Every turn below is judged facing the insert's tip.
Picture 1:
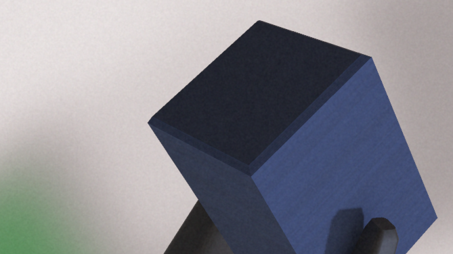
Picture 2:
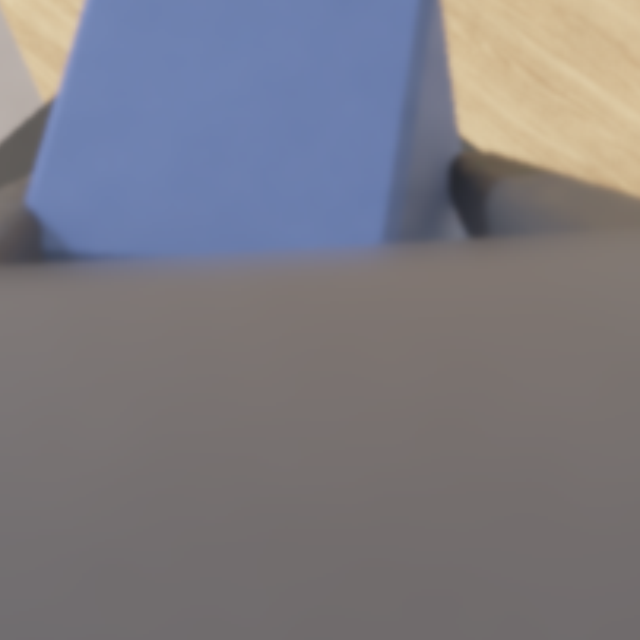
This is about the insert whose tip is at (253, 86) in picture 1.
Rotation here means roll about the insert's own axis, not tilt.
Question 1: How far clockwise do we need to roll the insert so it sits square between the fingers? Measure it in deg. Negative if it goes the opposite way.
13

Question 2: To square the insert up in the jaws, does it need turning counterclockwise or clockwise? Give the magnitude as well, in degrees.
13° clockwise
